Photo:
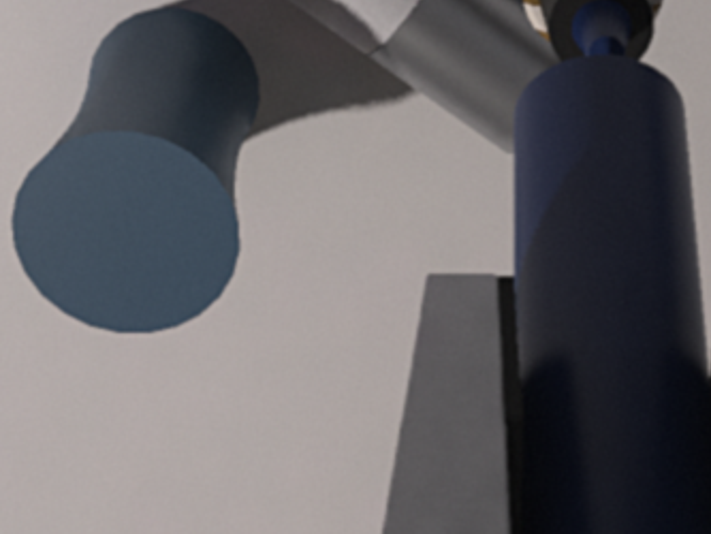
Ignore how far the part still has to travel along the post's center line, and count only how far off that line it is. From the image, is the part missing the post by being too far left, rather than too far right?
Yes
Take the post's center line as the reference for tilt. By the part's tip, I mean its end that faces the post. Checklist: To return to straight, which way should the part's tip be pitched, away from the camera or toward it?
The tip should be pitched 19° away from the camera.
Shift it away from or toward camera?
Toward
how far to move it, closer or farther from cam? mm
closer, 0.8 mm
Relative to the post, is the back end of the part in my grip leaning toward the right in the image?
No
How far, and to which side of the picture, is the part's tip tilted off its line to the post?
5° to the right
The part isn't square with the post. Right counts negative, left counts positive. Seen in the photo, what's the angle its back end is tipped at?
5°
